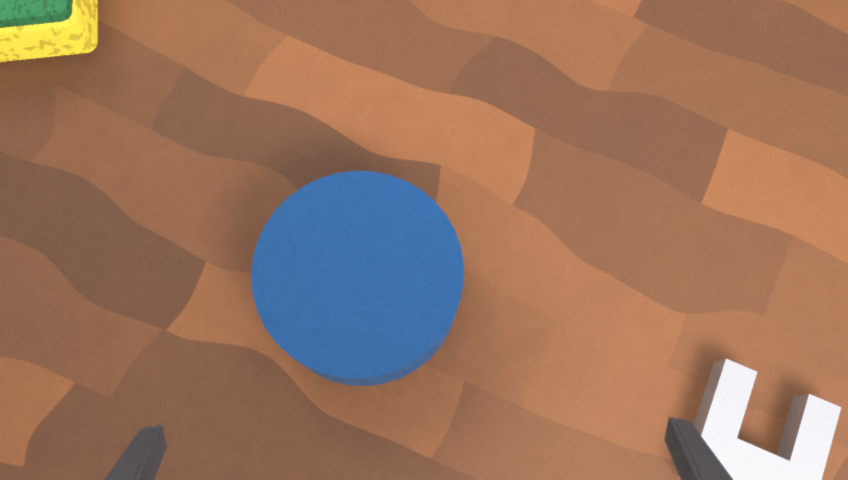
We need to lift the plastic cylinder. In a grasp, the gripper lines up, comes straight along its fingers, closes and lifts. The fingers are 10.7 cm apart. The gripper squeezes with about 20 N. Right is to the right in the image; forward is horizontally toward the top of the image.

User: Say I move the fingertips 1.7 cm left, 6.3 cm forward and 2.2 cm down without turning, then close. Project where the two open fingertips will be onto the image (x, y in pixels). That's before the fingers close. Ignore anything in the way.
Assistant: (150, 191) and (554, 187)

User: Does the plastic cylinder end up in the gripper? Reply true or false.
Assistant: false

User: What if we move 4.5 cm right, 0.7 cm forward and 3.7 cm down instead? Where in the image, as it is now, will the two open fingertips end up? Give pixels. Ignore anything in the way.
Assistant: (383, 408) and (784, 402)
